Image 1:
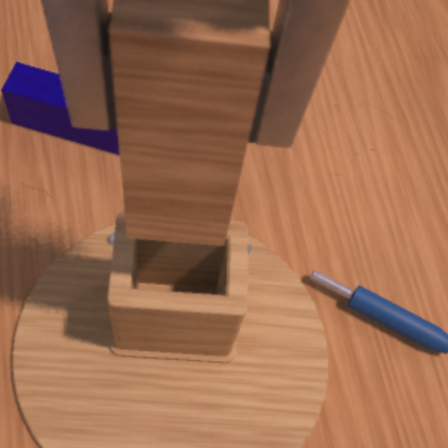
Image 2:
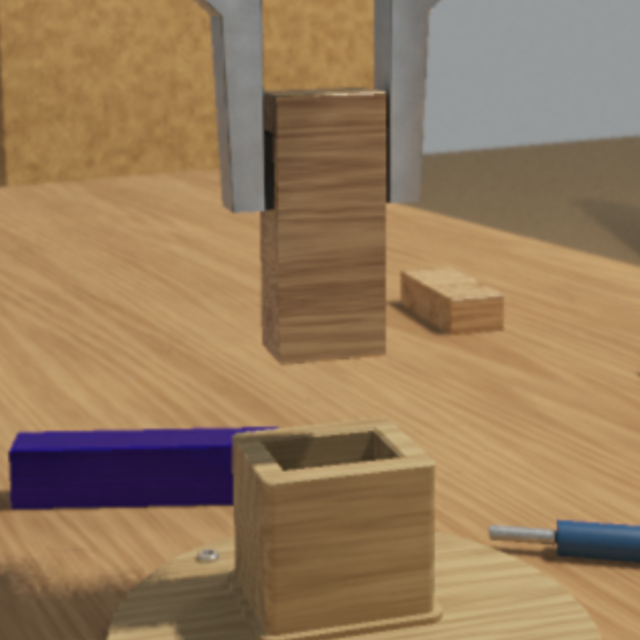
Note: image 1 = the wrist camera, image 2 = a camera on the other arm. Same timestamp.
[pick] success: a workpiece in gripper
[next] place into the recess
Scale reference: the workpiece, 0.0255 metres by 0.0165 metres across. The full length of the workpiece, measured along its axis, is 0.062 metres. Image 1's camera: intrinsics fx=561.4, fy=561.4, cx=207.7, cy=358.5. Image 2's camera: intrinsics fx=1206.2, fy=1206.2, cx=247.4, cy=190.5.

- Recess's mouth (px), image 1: [180, 261]
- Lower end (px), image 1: [177, 215]
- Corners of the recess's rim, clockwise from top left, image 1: [135, 229], [228, 237], [226, 294], [130, 287]
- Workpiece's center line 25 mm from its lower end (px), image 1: [182, 151]
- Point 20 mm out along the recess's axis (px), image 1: [183, 225]
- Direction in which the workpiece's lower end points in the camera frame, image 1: [-0.09, 0.33, 0.94]
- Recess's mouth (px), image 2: [330, 447]
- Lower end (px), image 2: [322, 351]
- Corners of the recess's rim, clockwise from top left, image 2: [261, 439], [373, 427], [402, 456], [284, 469]
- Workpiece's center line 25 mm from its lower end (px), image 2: [322, 247]
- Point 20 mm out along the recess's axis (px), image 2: [330, 367]
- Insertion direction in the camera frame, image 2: [0.02, 0.99, 0.16]
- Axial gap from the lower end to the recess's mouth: 24 mm
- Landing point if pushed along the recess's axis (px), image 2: [323, 448]
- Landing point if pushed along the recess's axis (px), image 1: [174, 261]
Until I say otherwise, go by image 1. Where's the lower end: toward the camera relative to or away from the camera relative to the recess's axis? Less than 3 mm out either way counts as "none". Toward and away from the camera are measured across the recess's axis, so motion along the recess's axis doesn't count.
none
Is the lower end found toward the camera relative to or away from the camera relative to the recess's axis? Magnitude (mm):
0 mm
